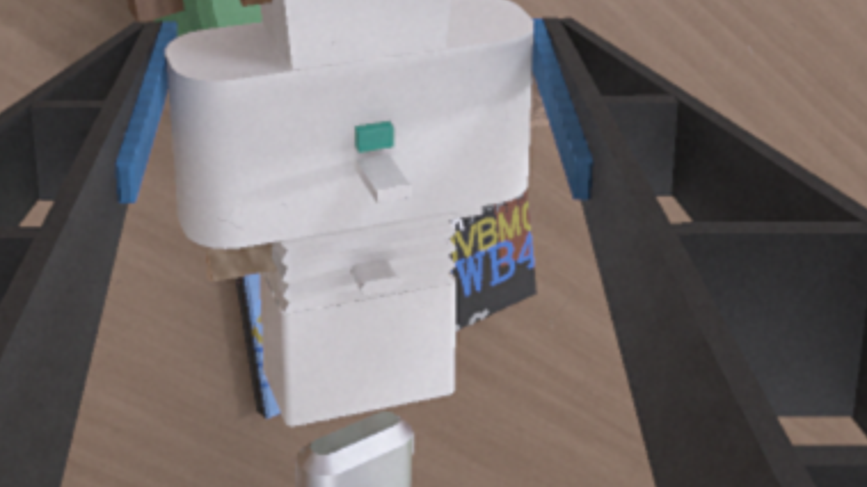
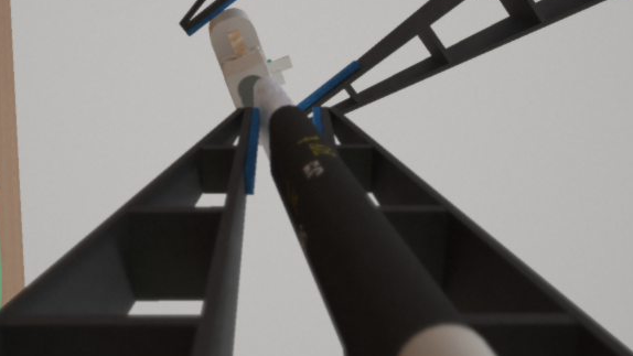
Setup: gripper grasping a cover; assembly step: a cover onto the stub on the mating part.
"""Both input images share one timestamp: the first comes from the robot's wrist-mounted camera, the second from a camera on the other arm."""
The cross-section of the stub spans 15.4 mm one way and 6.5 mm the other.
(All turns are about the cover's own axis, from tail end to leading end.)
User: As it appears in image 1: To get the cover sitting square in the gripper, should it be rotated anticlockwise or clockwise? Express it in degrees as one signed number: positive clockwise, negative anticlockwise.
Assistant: 17
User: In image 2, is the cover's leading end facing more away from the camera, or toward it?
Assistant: Toward
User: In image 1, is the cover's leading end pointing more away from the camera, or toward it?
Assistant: Away
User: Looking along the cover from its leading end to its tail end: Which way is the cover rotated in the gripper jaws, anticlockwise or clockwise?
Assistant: Clockwise
